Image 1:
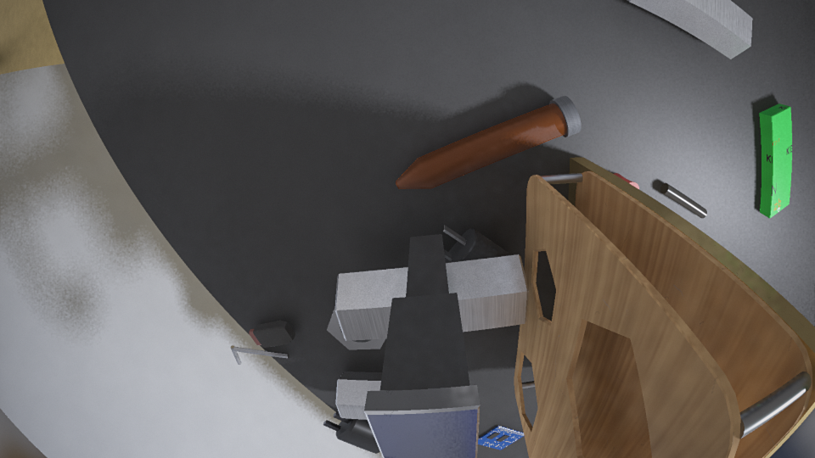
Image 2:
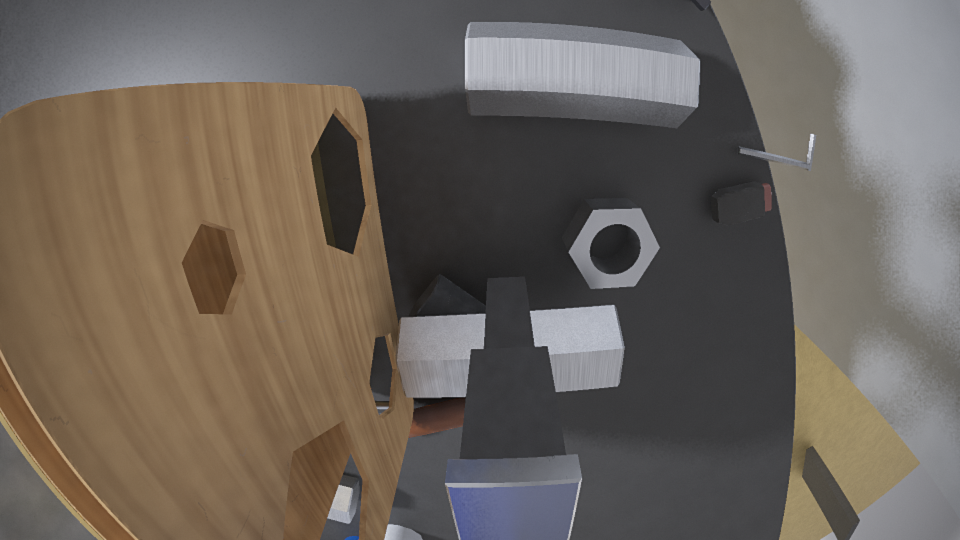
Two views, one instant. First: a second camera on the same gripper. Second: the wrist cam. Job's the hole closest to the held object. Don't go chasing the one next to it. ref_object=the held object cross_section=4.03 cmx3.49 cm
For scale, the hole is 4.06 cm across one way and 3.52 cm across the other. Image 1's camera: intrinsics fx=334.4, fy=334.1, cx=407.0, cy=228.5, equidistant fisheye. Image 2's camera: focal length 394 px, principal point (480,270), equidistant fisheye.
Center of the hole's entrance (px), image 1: (542,286)
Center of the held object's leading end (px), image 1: (519,287)
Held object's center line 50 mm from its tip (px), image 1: (425,298)
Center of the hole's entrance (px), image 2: (385,375)
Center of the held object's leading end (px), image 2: (407,355)
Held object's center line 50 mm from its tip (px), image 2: (517,351)
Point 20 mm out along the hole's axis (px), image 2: (428,375)
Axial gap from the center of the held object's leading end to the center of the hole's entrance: 9.5 mm
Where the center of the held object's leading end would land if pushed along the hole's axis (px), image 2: (387,355)
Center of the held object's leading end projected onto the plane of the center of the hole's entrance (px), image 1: (536,285)
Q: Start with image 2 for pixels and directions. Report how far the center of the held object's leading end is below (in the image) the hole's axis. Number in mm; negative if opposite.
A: -9.0
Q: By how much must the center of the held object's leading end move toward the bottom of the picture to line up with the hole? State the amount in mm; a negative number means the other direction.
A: 9.0
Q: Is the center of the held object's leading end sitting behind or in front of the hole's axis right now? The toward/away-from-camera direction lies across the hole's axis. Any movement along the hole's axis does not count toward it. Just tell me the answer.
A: Behind
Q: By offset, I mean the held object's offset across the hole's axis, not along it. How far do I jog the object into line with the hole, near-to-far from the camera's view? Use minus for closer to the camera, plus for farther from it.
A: -3.4 mm
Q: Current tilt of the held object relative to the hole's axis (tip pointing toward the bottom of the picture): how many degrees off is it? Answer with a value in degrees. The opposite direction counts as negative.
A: 0.6
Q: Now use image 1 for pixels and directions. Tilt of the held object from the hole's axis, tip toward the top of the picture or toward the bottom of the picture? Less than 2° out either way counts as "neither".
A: neither
